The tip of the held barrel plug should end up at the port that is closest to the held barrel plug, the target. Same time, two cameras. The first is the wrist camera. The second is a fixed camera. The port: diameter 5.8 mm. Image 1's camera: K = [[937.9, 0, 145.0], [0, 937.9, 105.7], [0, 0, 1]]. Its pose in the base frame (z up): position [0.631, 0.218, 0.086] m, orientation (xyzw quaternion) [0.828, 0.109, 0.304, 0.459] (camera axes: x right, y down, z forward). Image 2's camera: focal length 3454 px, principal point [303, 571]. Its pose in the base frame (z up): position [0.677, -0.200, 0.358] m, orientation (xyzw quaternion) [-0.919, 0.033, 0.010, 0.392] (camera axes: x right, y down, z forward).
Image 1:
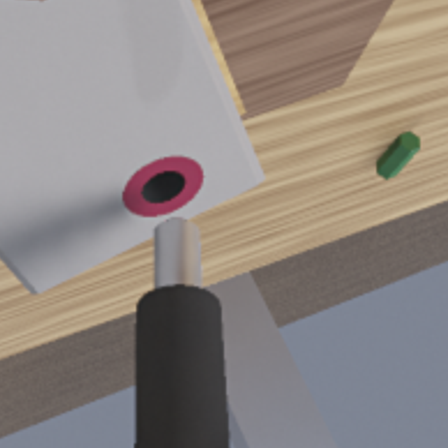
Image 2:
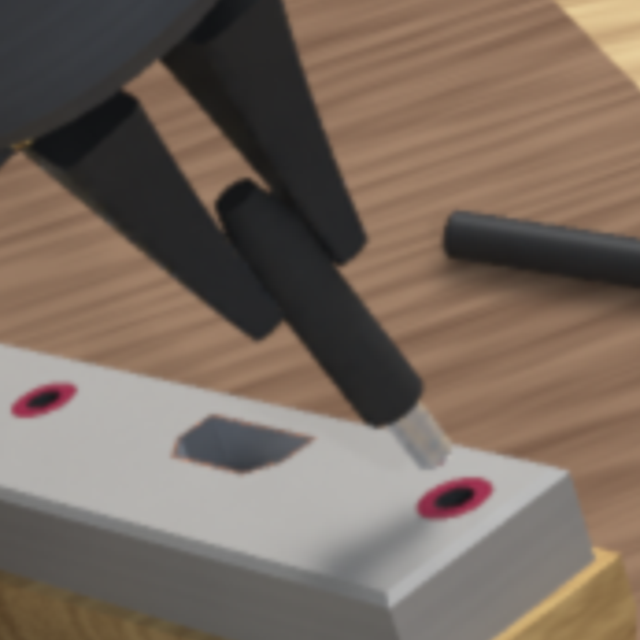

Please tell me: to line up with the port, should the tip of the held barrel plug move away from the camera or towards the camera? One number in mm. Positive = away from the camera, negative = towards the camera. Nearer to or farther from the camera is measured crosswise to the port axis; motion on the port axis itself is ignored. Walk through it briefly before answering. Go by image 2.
Image 2: leading end at [437, 458], port at [454, 498]
Image 1: leading end at [176, 227], port at [163, 187]
Let g be the gap along the axis, d the offset away from image 2's camera, and s the offset to the right in image 2
s ≈ -0.6 mm
In image 2 it looks 5.7 mm out along the axis: 0.89 g + 0.45 d = 5.7
In image 1 it looks 5.0 mm out along the axis: 0.78 g - 0.52 d + 0.35 s = 5.0
Solving: g = 6.5 mm, d = -0.2 mm
Answer: 0.2

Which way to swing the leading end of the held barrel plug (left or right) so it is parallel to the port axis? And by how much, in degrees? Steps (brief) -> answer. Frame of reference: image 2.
Leading end at [437, 458]
30 mm back along its center line: [314, 299]
If it were straight, that would be at [371, 256]
The difference has a component of 67.6 px left
At about 7.92 px/mm, that's 67.6 / 7.92 = 8.5 mm
Its tail end leans asin(8.5 / 30) = 16° that way, so its leading end points right
Answer: 16° left

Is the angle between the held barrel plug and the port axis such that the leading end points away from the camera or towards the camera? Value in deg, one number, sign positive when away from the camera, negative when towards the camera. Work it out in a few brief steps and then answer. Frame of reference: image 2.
If it were straight, the held barrel plug would be seen about 64° from end-on
It's seen about 57° from end-on
Its tail end leans 64 - 57 = 7° towards the camera, so its leading end points away from the camera
Answer: 7

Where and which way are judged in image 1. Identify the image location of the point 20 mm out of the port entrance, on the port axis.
[223, 318]

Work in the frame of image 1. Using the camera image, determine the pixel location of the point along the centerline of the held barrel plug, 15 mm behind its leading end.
[179, 340]

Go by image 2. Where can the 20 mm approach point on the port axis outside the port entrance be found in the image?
[412, 366]

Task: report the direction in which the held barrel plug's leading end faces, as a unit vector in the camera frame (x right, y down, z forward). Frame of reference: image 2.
[0.54, 0.65, 0.54]

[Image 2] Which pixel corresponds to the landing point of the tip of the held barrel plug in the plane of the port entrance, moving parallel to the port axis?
[450, 500]

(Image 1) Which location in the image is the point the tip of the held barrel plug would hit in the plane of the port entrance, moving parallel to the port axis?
[158, 188]
